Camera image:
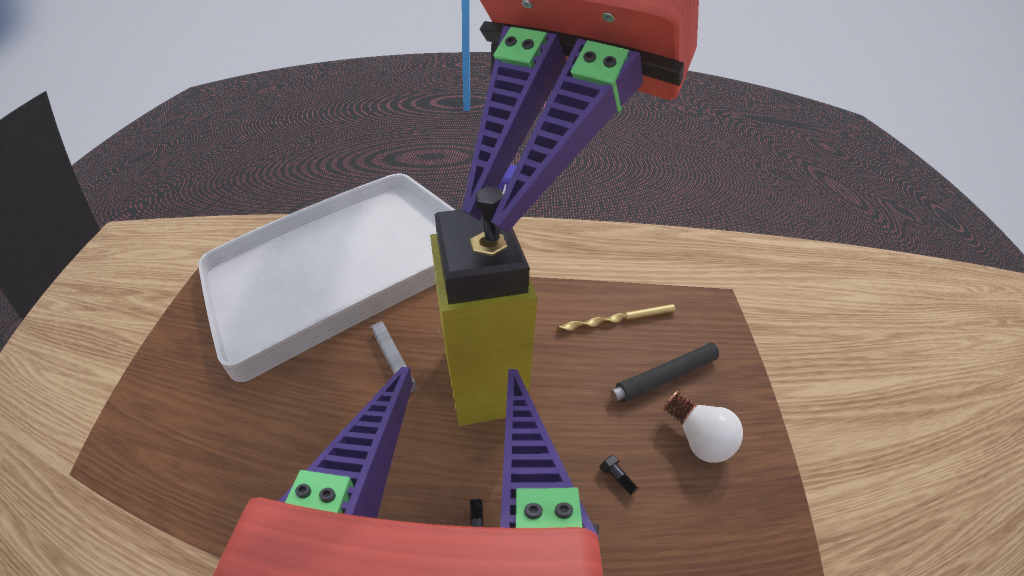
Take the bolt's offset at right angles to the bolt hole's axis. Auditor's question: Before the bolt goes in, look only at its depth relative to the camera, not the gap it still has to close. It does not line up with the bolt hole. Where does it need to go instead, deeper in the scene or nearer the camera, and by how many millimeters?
Nearer the camera, 2.0 mm
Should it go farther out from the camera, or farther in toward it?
Farther in toward the camera, 2.0 mm.
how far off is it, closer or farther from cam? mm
farther, 2.0 mm
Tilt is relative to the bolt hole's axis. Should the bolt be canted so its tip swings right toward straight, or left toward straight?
Left
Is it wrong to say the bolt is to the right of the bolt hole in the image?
No
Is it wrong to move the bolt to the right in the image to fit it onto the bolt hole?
Yes
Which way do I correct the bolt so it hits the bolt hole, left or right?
left
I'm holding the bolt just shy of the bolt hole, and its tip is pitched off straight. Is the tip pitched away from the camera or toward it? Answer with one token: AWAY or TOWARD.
AWAY
